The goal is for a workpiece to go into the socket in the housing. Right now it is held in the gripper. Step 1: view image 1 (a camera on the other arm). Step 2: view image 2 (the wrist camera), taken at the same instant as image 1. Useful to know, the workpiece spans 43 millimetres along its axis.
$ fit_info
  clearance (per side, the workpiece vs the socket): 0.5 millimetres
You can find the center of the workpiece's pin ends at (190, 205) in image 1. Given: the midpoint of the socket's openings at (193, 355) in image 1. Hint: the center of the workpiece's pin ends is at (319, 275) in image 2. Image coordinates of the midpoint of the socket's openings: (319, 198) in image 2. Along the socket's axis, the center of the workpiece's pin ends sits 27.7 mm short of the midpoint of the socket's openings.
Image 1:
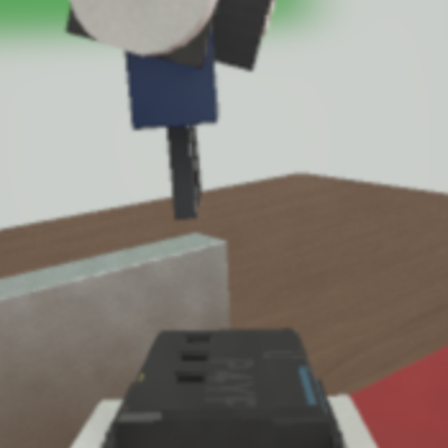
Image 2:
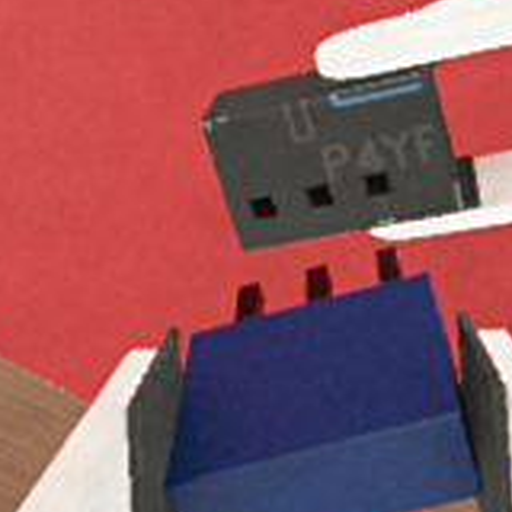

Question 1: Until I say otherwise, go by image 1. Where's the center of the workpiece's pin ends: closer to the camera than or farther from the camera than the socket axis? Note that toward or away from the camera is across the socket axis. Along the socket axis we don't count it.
closer
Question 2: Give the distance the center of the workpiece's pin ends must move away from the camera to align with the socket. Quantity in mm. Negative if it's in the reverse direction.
+3.0
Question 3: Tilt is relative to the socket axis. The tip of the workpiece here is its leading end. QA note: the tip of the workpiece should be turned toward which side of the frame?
Left
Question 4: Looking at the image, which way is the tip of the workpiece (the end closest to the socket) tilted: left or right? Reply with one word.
right
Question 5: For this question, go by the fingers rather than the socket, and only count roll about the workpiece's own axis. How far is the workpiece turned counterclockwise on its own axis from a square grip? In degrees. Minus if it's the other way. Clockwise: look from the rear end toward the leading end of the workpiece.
+13
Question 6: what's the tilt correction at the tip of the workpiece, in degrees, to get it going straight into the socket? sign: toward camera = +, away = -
+6°
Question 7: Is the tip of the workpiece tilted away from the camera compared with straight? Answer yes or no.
yes
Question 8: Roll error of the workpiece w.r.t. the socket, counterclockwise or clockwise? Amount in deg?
counterclockwise, 1°
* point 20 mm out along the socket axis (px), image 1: (191, 245)
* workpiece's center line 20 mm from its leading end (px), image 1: (179, 94)
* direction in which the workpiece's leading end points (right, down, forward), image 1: [0.09, 0.99, 0.07]
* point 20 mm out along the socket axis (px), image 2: (308, 253)
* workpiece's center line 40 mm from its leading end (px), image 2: (323, 474)
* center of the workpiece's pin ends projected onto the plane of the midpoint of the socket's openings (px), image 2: (333, 194)
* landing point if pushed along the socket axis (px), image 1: (193, 360)
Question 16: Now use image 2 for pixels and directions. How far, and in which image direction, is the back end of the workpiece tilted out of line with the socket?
7° to the right
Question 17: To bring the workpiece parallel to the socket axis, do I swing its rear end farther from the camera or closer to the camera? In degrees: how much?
closer, 1°
